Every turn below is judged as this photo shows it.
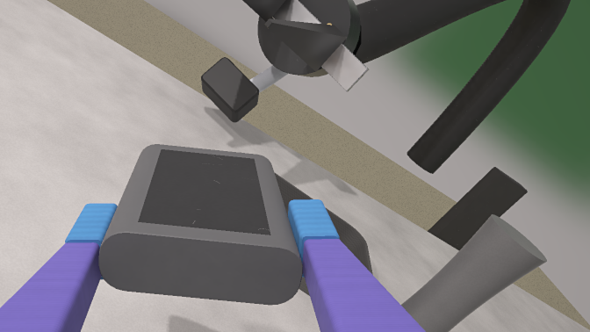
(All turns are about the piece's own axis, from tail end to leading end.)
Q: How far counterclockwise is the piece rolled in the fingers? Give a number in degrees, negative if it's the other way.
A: -7
